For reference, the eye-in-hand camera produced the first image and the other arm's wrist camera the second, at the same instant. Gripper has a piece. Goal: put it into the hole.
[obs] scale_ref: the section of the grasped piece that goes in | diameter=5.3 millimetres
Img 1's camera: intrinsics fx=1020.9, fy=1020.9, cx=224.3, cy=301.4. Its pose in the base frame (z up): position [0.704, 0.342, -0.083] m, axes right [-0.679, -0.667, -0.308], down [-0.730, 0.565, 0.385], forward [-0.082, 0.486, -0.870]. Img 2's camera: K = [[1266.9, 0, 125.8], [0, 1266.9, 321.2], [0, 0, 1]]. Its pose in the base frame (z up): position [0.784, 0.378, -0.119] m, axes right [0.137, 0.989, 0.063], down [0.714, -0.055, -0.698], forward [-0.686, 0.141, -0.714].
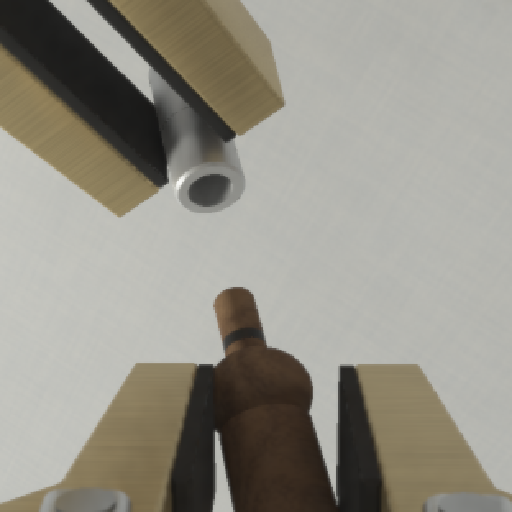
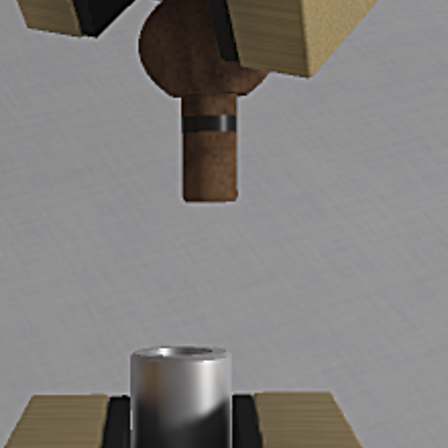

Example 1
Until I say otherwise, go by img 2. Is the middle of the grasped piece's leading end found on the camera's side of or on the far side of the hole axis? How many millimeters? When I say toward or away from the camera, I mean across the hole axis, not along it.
Far side, 5 mm
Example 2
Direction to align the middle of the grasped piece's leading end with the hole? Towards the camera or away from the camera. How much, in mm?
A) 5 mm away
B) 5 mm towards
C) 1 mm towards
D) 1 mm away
B
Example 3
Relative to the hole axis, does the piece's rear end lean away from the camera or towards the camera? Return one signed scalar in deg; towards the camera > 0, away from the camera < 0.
0
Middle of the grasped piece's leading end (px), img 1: (233, 298)
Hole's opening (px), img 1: (210, 190)
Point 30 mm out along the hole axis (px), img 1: (257, 377)
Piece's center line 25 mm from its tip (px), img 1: (275, 469)
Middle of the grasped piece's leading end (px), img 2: (210, 202)
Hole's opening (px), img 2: (180, 351)
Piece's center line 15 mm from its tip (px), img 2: (208, 45)
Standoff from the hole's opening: 14 mm
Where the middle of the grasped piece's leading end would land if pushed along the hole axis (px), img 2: (211, 344)
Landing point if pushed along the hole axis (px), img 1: (213, 219)
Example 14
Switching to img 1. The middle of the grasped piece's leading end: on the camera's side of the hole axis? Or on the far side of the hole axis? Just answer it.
Far side
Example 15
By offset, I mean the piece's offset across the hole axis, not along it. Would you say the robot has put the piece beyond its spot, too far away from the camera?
Yes
